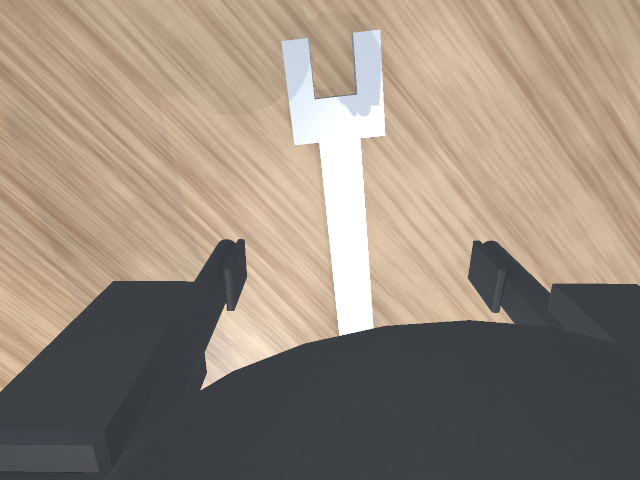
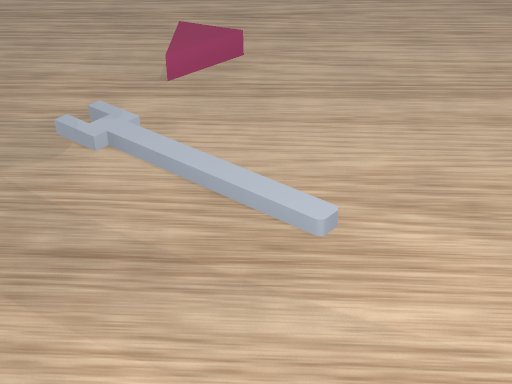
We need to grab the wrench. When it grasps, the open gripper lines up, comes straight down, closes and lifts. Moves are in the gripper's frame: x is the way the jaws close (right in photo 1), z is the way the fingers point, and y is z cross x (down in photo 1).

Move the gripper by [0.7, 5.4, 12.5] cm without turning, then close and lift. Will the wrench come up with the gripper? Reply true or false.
true

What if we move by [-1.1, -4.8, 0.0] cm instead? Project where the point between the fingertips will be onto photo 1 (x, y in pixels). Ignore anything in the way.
[317, 75]

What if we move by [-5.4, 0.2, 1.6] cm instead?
[186, 243]

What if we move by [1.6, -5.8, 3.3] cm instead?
[408, 41]

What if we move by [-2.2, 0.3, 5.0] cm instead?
[291, 214]

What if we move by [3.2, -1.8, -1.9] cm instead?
[511, 219]

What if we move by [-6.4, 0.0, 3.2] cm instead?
[171, 220]

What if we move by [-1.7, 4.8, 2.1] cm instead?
[304, 354]

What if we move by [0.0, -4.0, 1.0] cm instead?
[360, 108]
